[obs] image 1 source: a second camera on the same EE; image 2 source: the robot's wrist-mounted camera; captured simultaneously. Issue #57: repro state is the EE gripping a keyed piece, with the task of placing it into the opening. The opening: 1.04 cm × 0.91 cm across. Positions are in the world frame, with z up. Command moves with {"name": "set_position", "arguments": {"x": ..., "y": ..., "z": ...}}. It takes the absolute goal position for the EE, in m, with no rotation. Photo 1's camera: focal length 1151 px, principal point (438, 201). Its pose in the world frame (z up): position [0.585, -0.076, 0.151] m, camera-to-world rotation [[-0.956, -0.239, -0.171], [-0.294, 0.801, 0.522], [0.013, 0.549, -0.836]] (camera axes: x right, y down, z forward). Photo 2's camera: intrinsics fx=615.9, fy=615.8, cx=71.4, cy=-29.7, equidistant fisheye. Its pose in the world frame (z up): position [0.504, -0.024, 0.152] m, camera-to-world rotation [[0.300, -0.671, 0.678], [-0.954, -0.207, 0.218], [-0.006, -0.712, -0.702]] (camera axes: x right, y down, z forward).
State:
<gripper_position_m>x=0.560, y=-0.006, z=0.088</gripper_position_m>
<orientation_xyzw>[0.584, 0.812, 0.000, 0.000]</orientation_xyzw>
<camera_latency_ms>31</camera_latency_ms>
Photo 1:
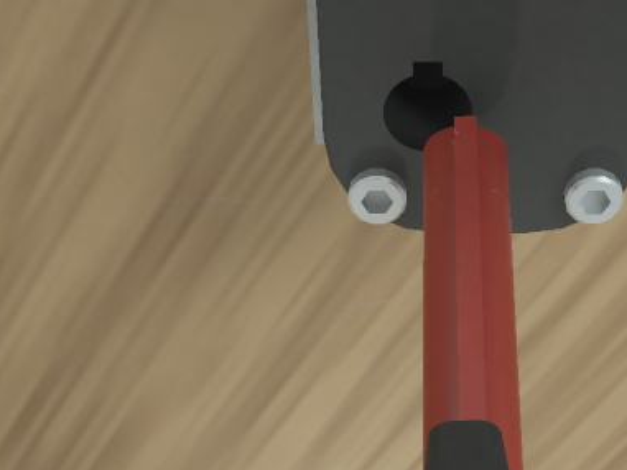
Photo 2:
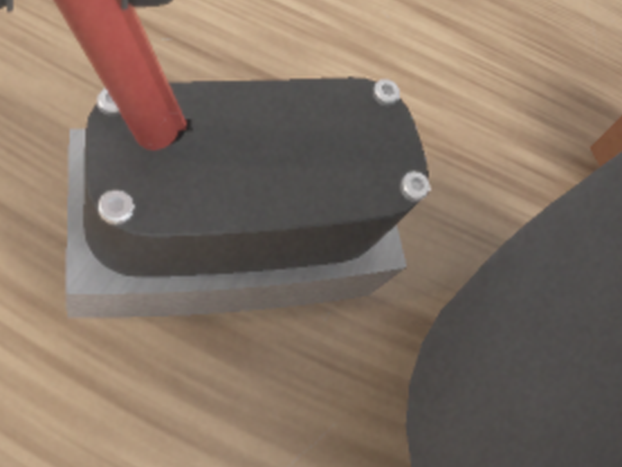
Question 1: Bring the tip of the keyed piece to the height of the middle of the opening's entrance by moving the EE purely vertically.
{"name": "set_position", "arguments": {"x": 0.560, "y": -0.006, "z": 0.084}}
